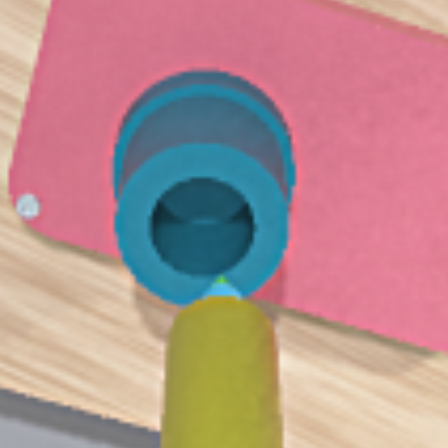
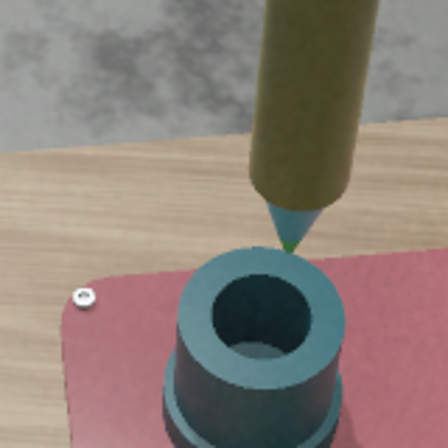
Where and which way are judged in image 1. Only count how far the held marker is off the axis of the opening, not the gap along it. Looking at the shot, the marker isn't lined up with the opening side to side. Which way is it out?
Right
